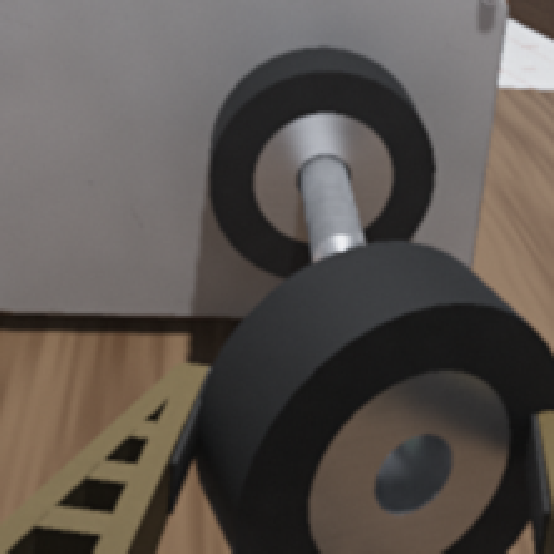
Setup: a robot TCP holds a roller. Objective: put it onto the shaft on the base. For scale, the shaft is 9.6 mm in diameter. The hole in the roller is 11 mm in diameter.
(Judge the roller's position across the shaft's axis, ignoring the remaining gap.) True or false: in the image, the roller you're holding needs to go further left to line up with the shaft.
False
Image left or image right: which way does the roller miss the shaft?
Image left
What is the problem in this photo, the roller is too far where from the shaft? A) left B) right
A
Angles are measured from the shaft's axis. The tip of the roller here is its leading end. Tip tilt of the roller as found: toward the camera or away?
As found, the tip is tilted 5° toward the camera.
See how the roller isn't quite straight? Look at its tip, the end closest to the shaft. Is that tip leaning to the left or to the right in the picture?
Left
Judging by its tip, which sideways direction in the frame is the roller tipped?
Left
